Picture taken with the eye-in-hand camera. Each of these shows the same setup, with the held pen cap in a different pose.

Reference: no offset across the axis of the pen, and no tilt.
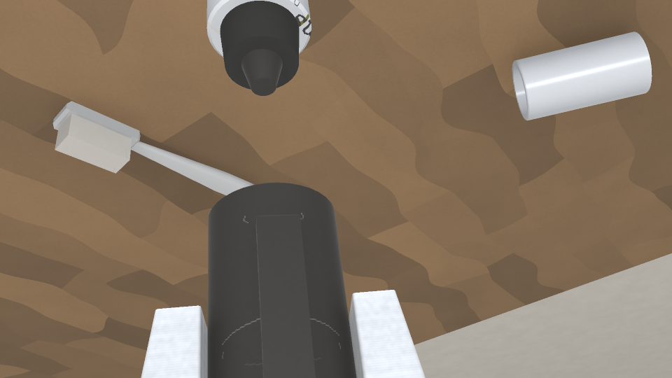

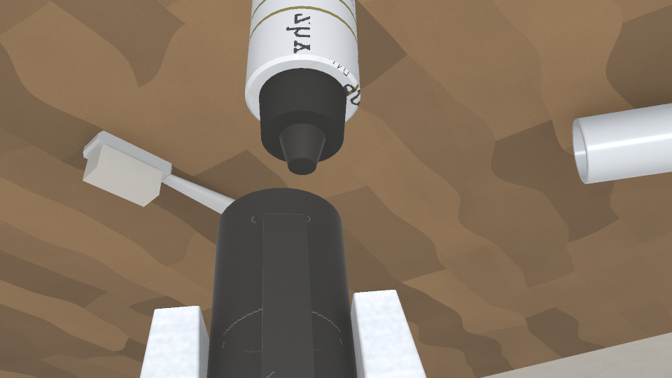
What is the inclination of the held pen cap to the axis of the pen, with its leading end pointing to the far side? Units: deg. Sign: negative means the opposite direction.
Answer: 8
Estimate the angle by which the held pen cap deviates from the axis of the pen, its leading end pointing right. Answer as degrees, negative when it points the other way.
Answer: -2
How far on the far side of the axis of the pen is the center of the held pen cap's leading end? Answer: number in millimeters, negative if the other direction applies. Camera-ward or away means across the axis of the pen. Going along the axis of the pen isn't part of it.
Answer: 5

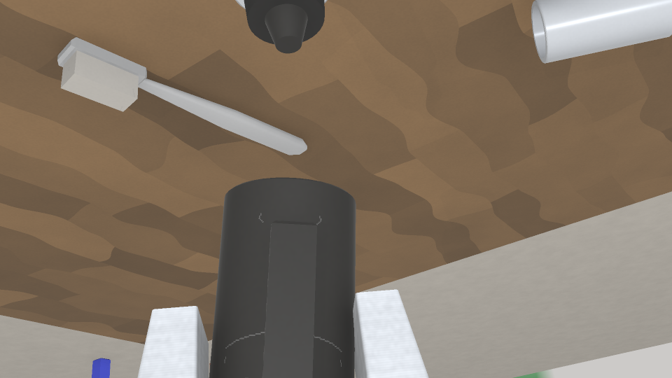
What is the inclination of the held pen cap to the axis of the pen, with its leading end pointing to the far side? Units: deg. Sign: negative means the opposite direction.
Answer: -7
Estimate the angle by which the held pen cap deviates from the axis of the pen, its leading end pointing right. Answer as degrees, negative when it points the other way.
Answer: 7
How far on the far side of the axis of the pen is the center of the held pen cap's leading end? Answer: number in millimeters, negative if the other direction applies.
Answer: -1

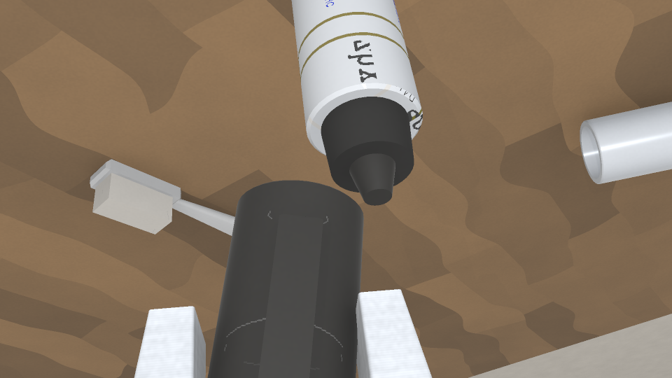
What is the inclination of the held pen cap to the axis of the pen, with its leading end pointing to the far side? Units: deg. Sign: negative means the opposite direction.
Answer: -3
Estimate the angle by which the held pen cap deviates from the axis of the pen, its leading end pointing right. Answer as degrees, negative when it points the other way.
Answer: 10
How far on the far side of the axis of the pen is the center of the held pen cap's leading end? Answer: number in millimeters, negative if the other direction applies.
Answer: -1

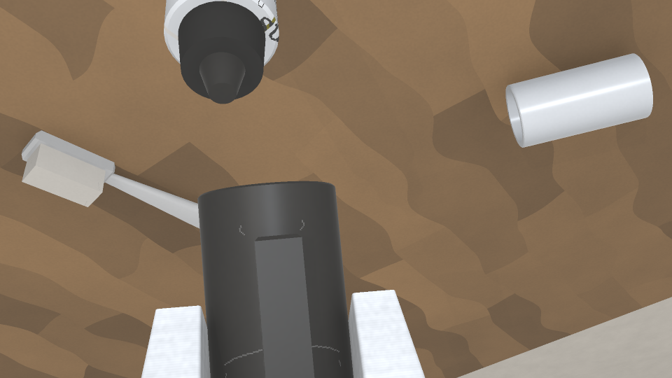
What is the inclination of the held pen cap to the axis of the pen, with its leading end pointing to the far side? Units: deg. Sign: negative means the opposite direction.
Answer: -33
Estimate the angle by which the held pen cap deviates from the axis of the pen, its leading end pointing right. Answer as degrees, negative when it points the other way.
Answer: -3

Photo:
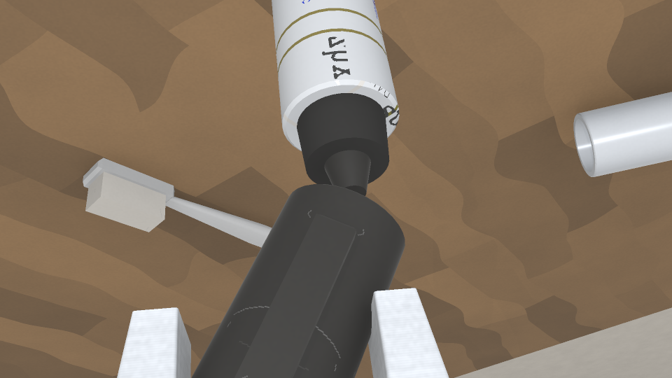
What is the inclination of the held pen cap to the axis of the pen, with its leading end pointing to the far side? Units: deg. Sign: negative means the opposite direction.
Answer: 4
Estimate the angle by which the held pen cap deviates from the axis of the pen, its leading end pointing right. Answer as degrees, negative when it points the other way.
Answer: 28
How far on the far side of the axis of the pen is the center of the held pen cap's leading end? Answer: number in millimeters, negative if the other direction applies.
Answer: 1

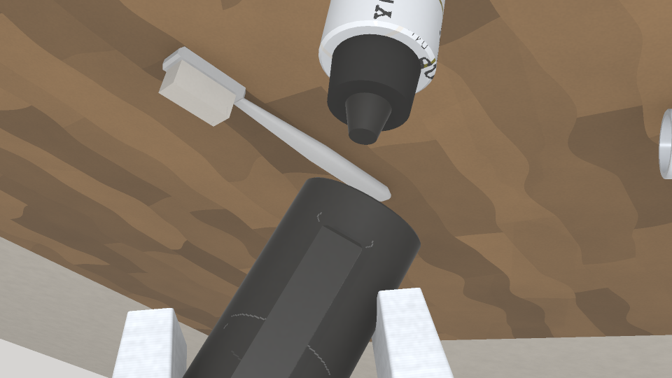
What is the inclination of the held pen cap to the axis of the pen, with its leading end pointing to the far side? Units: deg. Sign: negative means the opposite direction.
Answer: -9
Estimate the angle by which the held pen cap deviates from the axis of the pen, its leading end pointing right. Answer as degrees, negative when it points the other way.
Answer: 19

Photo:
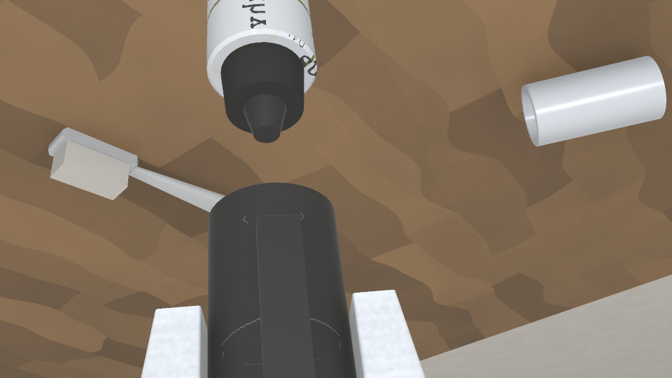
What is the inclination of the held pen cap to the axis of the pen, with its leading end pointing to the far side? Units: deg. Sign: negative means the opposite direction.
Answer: 0
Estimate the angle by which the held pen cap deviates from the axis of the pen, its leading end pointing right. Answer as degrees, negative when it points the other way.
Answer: 0
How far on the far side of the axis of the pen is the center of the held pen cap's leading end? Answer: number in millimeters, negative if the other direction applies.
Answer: 0
